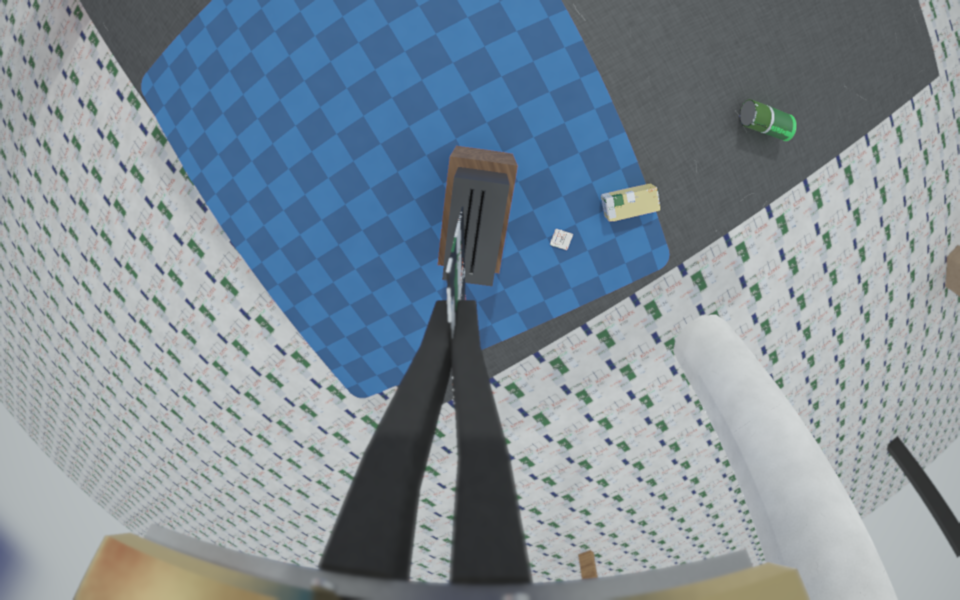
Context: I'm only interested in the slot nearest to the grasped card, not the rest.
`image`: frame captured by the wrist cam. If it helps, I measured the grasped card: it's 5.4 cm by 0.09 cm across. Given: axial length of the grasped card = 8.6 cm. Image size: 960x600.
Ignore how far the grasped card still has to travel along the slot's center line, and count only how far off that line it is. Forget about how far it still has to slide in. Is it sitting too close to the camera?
Yes

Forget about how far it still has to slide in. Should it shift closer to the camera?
No

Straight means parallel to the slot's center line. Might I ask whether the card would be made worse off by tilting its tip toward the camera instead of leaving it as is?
No

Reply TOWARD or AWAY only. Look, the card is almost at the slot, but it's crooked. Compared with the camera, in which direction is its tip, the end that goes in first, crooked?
AWAY

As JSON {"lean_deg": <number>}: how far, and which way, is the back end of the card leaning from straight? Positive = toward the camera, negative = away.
{"lean_deg": 2.0}

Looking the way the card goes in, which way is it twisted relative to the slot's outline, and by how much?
Counterclockwise, 8.4°
